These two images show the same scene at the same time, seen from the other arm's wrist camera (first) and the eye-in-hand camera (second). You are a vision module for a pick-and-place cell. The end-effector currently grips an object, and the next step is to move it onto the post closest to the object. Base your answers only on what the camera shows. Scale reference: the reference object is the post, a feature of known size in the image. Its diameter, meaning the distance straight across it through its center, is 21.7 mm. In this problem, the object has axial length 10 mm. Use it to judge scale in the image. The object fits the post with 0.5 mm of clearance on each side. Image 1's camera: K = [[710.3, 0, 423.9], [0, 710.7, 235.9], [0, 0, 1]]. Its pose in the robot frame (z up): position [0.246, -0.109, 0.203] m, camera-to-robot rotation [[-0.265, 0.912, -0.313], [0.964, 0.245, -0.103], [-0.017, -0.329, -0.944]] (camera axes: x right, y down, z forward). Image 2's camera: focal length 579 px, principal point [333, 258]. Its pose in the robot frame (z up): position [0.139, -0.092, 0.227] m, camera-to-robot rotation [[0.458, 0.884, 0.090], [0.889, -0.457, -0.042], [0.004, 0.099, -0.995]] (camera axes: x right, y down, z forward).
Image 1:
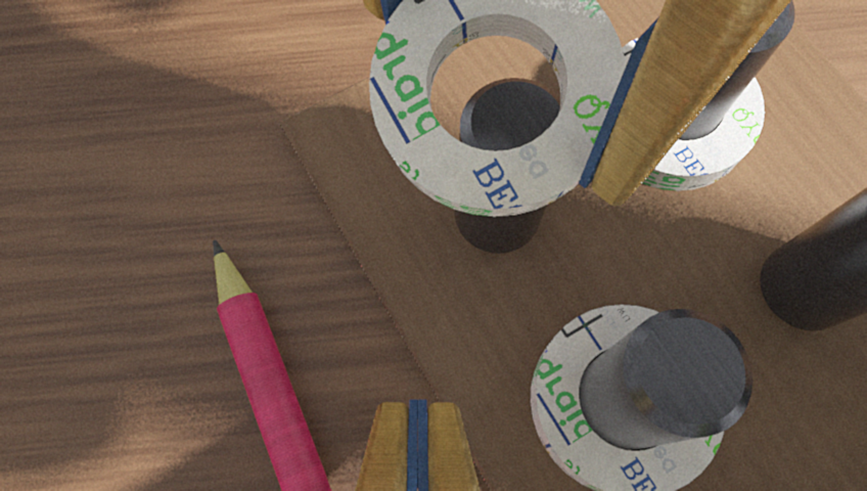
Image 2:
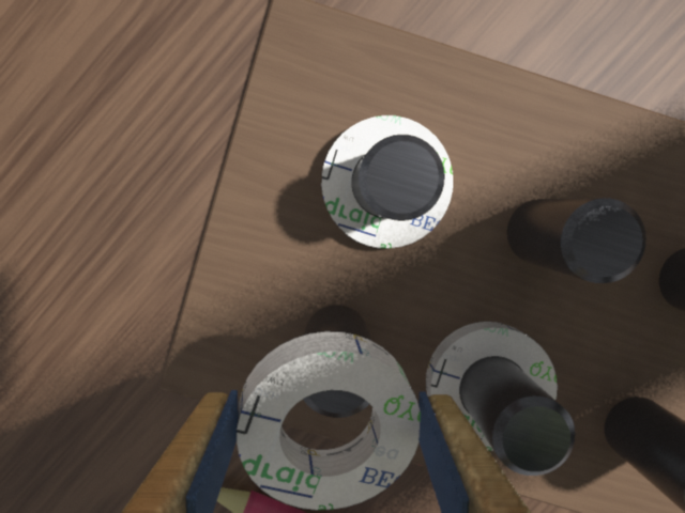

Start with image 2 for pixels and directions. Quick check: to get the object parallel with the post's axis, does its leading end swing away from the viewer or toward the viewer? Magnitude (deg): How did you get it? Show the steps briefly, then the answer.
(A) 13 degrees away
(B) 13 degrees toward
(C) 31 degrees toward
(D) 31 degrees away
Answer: Leading end at [326, 409]
10 mm back along its center line: [330, 435]
If it were straight, that would be at [325, 426]
The difference has a component of 9.7 px away from the viewer
At about 4.36 px/mm, that's 9.7 / 4.36 = 2.2 mm
Its rear end leans asin(2.2 / 10) = 13° that way, so its leading end points toward the viewer
=> A

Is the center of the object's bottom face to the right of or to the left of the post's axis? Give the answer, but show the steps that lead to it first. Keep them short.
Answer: Leading end at [326, 409], post at [338, 379]
Gap along the axis ≈ 10.3 mm
Pushed straight on, it lands at [326, 395]
Its miss has a component of 12.0 px to the left
Scale that way ≈ 3.92 px/mm
Offset = 12.0 / 3.92 = 3.1 mm
=> Left

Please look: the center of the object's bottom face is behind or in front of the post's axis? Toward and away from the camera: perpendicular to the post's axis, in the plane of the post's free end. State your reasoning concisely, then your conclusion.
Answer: Image 2: leading end at [326, 409], post at [338, 379]
Image 1: leading end at [495, 98], post at [517, 122]
Let g be the gap along the axis, d the offset away from image 2's camera, and s the offset to the right in image 2
s ≈ -3.1 mm
In image 2 it looks 6.9 mm out along the axis: 0.3 g + 0.95 d + 0.03 s = 6.9
In image 1 it looks 3.1 mm out along the axis: 0.48 g - 0.77 d - 0.42 s = 3.1
Solving: g = 10.3 mm, d = 4.1 mm
=> Behind

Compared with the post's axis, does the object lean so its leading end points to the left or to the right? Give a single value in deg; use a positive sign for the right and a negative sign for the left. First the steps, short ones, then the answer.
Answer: Leading end at [326, 409]
10 mm back along its center line: [330, 435]
If it were straight, that would be at [325, 426]
The difference has a component of 5.2 px to the right
At about 4.52 px/mm, that's 5.2 / 4.52 = 1.2 mm
Its rear end leans asin(1.2 / 10) = 7° that way, so its leading end points to the left
=> -7
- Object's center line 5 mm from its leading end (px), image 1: [495, 90]
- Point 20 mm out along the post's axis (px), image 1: [530, 62]
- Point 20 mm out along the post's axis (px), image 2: [339, 407]
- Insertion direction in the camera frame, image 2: [0.00, -0.10, 1.00]
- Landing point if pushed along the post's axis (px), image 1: [491, 126]

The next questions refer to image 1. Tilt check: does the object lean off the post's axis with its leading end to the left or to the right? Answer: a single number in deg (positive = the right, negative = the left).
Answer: 1
